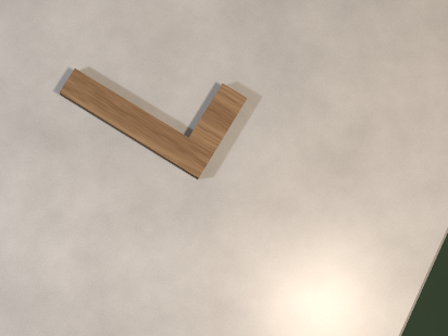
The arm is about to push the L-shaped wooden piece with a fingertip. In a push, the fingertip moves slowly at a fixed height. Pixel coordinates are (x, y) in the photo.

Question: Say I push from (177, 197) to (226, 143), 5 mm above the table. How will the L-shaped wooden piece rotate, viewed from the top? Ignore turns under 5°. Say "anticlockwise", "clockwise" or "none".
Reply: anticlockwise
